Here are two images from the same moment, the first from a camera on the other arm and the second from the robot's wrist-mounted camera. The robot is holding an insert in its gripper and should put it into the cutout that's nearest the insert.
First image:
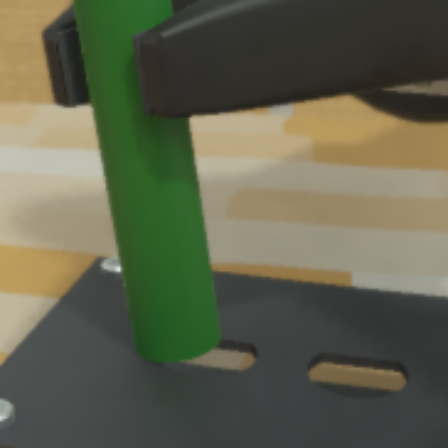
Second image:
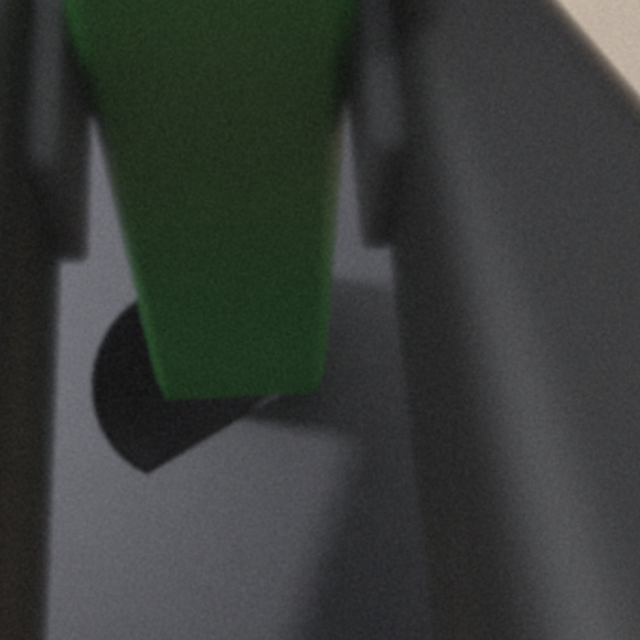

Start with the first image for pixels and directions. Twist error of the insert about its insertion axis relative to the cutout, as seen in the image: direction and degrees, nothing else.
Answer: clockwise 26°
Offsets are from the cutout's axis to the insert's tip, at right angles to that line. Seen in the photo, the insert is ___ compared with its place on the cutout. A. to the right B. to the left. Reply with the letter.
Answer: B
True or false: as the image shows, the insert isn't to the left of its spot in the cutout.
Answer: False
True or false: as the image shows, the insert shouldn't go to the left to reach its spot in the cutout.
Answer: True
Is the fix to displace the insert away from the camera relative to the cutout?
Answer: No
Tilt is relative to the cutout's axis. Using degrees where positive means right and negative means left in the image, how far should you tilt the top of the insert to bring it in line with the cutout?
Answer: 9°
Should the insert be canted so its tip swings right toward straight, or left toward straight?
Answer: Left
